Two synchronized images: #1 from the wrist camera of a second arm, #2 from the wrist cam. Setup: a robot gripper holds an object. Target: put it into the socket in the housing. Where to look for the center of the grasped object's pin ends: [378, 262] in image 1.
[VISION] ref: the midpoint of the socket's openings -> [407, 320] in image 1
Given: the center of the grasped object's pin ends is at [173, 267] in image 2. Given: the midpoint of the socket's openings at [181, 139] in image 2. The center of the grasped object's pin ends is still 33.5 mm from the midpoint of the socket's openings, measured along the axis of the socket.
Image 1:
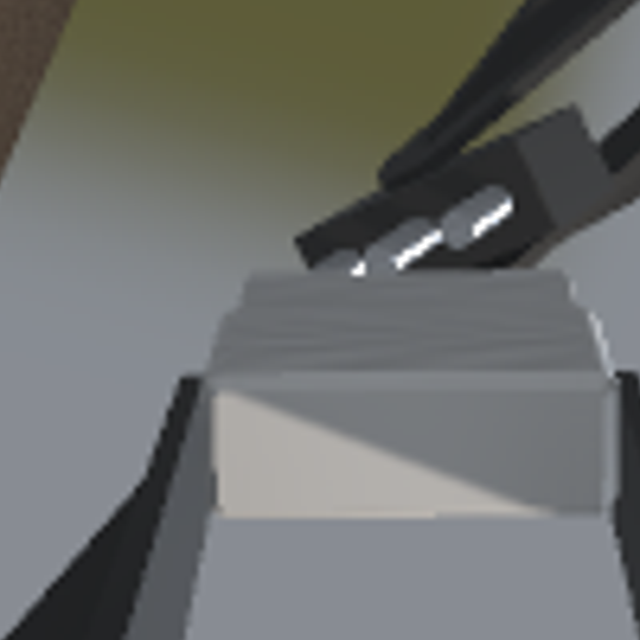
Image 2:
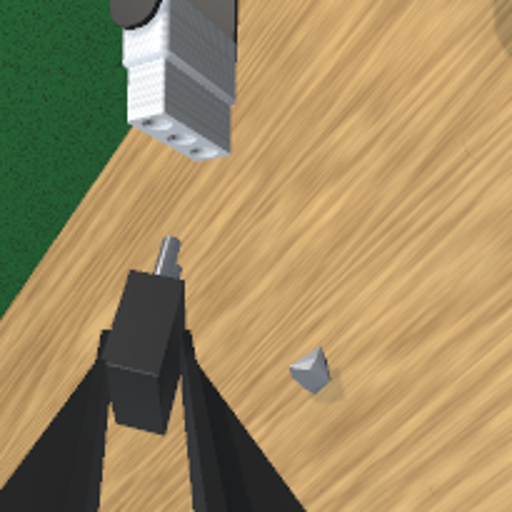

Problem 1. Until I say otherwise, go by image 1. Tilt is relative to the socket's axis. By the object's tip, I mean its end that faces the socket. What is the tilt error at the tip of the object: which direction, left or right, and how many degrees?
Left, 24°

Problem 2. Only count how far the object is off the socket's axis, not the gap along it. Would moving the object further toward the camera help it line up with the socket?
Yes

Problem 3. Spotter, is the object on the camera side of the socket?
No

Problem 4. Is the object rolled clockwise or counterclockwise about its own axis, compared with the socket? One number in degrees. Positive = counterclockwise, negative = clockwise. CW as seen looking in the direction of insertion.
-27

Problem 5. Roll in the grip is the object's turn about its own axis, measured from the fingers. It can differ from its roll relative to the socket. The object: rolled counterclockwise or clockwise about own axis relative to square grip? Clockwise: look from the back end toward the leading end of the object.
Counterclockwise
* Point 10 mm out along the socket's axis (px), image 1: [407, 291]
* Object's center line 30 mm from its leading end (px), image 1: [466, 204]
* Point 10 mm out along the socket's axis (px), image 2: [181, 175]
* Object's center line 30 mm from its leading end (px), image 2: [143, 371]
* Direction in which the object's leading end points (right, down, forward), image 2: [0.27, -0.79, 0.55]
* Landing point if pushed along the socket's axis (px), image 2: [175, 146]
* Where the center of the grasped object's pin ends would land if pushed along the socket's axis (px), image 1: [375, 357]

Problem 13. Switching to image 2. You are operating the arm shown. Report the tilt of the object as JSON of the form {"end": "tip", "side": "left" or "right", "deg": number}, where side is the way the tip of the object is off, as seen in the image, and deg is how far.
{"end": "tip", "side": "right", "deg": 13}

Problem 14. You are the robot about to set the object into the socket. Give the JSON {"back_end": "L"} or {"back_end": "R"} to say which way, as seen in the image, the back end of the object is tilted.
{"back_end": "L"}
